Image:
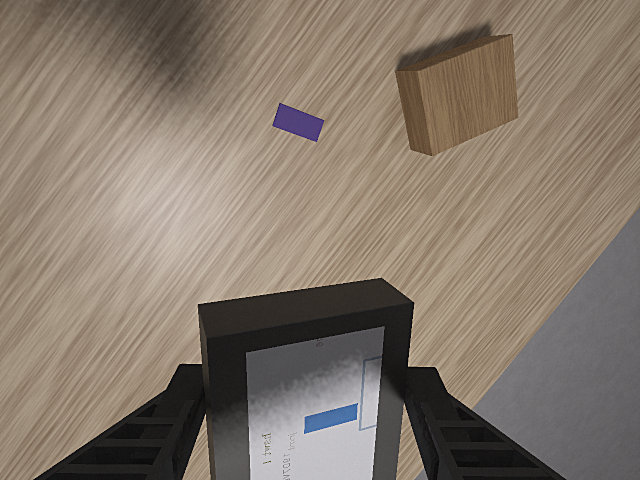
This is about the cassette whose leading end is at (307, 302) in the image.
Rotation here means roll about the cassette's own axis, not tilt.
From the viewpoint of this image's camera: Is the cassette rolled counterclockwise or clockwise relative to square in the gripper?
Counterclockwise
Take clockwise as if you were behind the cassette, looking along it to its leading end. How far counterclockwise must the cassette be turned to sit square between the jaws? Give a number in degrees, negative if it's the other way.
21
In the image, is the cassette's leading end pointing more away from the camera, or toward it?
Toward
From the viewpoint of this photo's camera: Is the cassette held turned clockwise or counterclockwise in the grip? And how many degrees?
Counterclockwise, 21°
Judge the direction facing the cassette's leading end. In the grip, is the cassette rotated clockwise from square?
No
